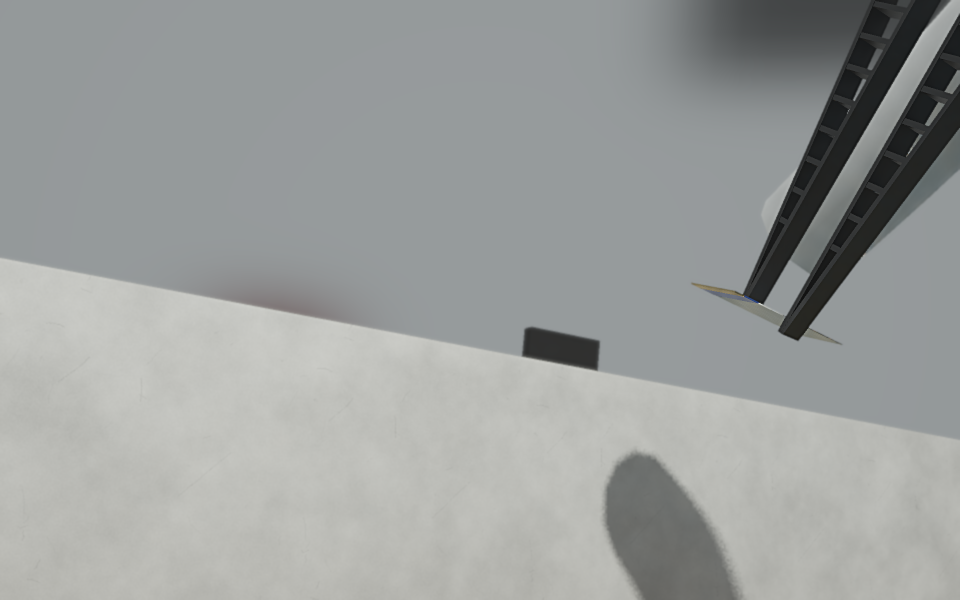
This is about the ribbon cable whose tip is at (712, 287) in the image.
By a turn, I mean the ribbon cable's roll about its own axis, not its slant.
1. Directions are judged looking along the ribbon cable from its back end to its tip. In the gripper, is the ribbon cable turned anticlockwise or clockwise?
Clockwise

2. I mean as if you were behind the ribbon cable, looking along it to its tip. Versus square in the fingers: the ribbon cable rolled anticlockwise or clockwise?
Clockwise

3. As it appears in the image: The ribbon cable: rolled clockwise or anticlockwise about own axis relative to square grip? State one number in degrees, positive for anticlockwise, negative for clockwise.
15

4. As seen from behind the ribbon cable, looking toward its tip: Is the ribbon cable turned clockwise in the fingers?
Yes
